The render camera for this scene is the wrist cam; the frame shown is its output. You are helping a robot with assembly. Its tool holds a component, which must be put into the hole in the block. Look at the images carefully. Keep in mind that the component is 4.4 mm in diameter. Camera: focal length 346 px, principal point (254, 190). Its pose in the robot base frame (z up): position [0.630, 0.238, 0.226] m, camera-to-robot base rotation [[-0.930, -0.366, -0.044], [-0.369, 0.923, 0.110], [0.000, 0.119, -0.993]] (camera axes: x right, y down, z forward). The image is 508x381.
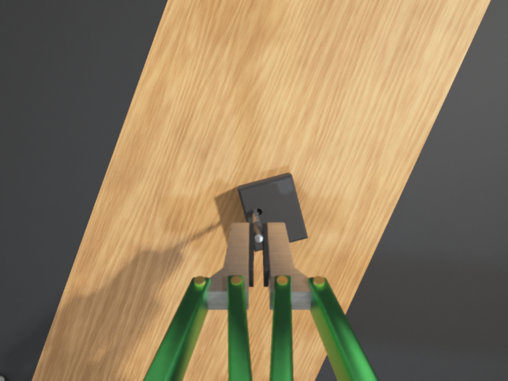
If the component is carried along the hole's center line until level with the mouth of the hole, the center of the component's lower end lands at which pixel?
(255, 211)

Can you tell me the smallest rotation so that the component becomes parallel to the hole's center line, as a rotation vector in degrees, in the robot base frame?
[0, 1, 0]

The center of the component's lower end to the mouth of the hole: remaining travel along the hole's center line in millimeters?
Hard to tell when looking along the axis: probably 0 to 10 mm. A look from the side would settle it.

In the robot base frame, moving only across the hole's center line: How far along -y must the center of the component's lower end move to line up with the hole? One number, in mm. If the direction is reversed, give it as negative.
0

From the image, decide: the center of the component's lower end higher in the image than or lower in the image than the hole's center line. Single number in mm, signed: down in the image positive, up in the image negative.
0

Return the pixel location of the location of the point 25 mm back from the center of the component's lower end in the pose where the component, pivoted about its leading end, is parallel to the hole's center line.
(255, 219)

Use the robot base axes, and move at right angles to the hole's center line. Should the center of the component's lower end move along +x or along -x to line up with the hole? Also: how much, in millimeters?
2 mm -x

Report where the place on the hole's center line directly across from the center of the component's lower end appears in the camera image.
(258, 212)

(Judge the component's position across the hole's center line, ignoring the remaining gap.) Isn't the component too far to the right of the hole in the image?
No

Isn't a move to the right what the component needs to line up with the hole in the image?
Yes

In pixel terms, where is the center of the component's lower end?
(255, 212)

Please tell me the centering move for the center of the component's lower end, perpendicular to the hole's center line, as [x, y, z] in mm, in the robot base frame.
[-2.3, -0.5, 0.0]

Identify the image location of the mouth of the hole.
(258, 212)

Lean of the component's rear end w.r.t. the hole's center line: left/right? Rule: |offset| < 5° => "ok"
ok

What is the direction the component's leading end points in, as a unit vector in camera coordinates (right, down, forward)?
[-0.02, -0.13, 0.99]
